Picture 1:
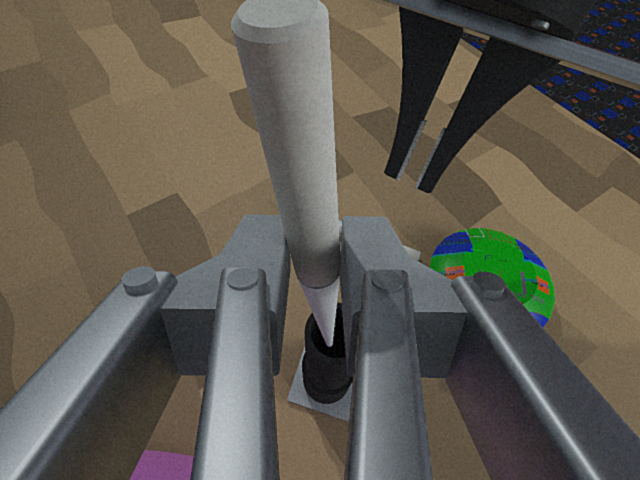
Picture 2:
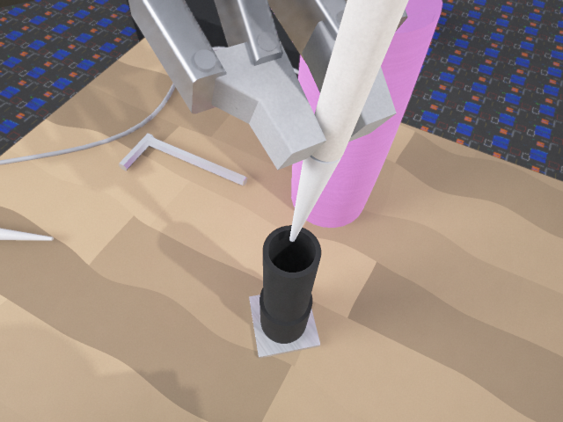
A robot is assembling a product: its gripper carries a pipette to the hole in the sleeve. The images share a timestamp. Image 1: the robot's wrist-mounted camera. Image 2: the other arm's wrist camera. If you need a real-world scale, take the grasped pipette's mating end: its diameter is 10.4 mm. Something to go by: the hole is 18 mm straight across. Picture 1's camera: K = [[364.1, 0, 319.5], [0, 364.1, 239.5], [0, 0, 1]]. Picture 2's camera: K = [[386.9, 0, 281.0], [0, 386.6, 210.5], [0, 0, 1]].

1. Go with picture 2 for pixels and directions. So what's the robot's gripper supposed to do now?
Swing the pipette's rear end 6° left, pivoting on its bottom. Shift the pipette 4.7 mm toward the camera. Then push it straight in.
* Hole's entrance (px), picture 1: (336, 332)
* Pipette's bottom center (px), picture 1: (329, 343)
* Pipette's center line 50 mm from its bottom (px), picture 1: (318, 273)
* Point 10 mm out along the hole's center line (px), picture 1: (337, 323)
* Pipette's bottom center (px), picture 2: (292, 239)
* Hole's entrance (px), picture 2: (292, 250)
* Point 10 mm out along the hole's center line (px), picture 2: (293, 237)
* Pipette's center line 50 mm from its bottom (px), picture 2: (322, 154)
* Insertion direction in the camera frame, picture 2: [-0.03, 0.54, 0.84]
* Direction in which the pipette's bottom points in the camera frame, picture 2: [-0.14, 0.53, 0.84]
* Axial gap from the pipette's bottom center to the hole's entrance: 0.3 mm
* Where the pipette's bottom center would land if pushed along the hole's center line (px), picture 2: (292, 239)
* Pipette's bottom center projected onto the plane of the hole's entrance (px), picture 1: (329, 343)

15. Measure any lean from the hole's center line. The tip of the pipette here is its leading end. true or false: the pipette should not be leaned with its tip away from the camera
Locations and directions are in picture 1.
false

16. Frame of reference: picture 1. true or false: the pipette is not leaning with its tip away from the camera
true

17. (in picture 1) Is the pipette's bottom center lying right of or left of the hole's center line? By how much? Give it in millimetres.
Left, 1.5 mm
